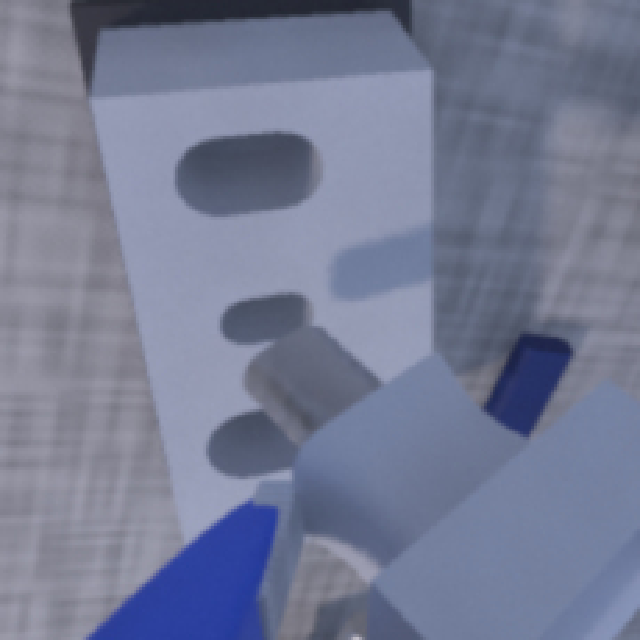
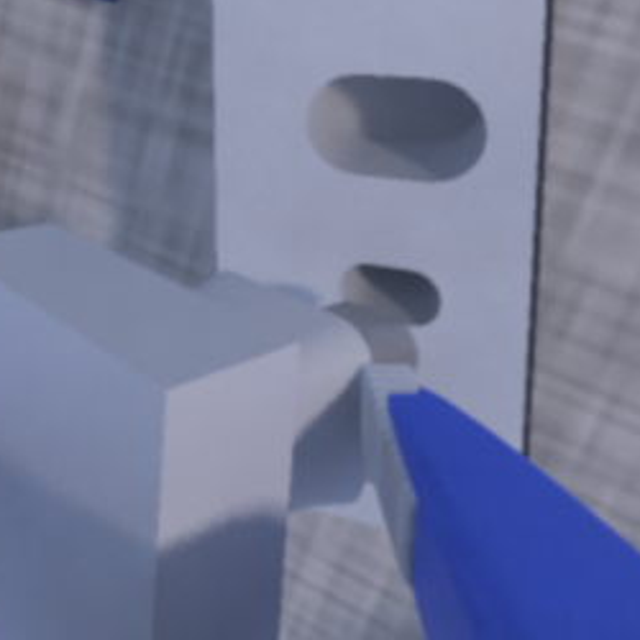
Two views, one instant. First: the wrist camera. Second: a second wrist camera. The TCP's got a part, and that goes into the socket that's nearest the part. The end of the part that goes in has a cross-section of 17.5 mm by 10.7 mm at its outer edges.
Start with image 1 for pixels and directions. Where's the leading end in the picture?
[283, 357]
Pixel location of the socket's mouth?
[268, 319]
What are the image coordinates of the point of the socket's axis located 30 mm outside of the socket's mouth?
[287, 430]
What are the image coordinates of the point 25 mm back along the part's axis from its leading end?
[376, 445]
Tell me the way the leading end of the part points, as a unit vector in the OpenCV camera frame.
[-0.73, -0.48, 0.49]
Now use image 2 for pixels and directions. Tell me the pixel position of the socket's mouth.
[389, 295]
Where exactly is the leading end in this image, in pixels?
[373, 340]
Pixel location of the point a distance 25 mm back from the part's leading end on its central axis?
[273, 380]
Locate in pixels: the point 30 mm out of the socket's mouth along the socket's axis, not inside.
[371, 391]
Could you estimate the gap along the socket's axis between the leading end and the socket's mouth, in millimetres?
13.6 mm
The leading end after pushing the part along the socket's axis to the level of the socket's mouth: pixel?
[381, 301]
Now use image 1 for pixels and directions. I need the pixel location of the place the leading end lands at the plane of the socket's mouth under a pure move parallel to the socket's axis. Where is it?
[274, 312]
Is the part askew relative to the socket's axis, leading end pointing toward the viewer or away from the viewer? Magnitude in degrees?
toward, 11°
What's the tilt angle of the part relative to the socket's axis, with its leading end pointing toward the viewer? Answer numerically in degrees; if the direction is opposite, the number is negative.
+11
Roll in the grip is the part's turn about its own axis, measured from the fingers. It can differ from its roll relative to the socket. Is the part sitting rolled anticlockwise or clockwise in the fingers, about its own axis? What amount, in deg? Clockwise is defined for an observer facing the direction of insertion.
clockwise, 8°
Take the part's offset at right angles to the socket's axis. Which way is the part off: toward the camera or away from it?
Toward the camera, 1.4 mm.
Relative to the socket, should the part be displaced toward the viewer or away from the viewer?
Away from the viewer
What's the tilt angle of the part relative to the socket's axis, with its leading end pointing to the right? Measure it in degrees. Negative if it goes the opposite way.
-28
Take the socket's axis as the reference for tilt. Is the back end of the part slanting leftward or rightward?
It slants rightward.
